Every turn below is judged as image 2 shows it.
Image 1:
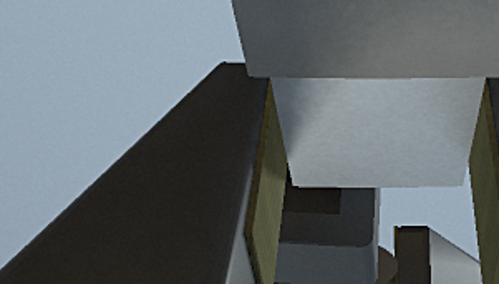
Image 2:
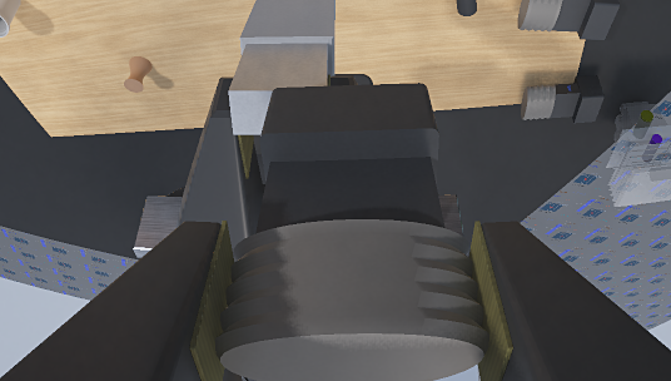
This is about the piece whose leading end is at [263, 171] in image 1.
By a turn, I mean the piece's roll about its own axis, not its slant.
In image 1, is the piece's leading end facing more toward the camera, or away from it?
Toward
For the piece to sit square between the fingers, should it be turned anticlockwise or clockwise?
Clockwise
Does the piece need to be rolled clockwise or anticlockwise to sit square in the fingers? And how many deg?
2° clockwise
